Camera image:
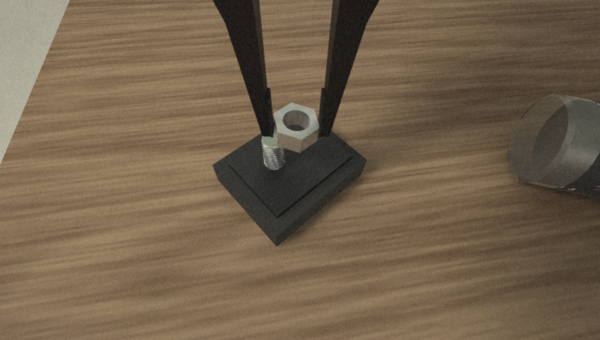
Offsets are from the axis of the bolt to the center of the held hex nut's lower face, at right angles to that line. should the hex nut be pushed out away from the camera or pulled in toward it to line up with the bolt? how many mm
pushed out away from the camera, 3.9 mm
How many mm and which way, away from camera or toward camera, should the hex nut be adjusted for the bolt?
3.9 mm away from the camera.
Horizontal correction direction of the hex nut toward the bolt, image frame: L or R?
L
